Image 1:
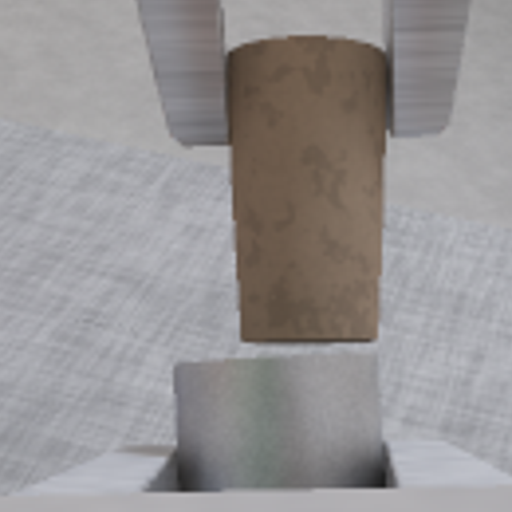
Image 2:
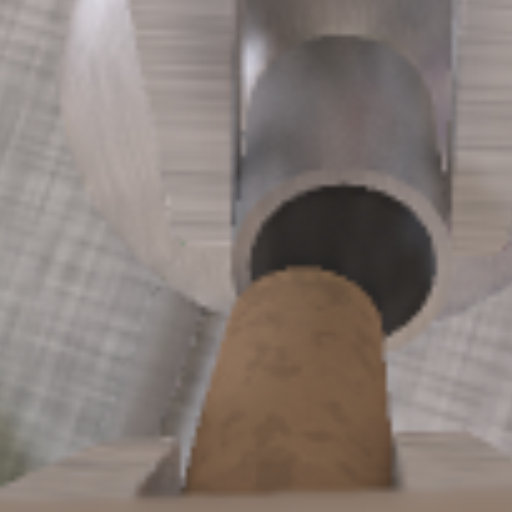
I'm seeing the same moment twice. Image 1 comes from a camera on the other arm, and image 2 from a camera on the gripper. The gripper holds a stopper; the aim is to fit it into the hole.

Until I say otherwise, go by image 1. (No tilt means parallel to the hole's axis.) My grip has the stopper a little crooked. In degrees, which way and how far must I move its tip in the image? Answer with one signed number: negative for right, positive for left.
-2°

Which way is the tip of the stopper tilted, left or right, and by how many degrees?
Left, 2 degrees

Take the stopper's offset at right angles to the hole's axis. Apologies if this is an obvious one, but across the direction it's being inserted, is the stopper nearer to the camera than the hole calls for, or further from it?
further

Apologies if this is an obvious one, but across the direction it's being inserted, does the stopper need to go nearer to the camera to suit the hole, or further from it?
nearer

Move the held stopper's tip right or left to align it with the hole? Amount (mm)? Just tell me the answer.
3.1 mm left

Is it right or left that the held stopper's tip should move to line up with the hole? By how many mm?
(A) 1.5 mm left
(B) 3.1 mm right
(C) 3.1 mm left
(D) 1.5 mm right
C
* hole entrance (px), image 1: (276, 359)
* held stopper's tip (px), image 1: (309, 341)
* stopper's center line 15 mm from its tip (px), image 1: (308, 182)
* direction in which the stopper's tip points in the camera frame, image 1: [0.01, 1.00, -0.09]
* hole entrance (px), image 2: (343, 267)
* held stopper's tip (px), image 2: (304, 335)
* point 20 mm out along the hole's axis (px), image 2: (345, 409)
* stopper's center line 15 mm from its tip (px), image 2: (293, 444)
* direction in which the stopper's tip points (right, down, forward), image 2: [0.01, -0.47, 0.88]
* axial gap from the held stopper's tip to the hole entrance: 1.6 mm
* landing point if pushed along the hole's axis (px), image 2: (305, 325)
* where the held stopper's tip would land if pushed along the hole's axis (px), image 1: (310, 358)

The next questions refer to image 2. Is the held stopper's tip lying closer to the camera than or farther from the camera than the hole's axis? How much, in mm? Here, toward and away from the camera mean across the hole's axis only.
5.5 mm farther
